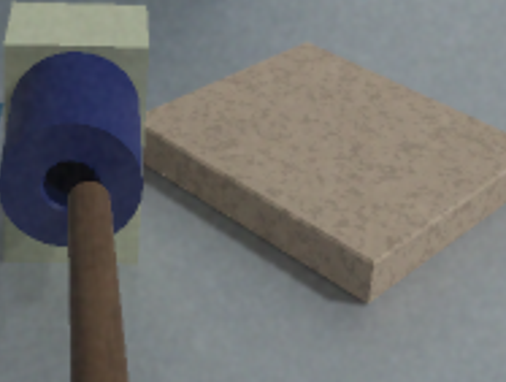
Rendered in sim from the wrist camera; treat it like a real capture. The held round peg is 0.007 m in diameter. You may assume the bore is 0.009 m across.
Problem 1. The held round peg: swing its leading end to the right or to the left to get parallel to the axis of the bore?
Right

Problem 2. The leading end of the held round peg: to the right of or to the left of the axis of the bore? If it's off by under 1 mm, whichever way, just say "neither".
Right

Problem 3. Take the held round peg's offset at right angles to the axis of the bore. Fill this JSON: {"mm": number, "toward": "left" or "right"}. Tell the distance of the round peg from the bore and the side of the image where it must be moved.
{"mm": 3.1, "toward": "left"}

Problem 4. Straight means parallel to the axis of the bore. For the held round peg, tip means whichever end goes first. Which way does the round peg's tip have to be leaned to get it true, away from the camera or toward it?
Toward
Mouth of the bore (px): (70, 186)
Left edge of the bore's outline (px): (43, 185)
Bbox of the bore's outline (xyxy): [43, 163, 97, 209]
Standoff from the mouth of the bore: 4.2 mm
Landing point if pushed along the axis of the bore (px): (89, 186)
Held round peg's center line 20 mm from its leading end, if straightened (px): (86, 281)
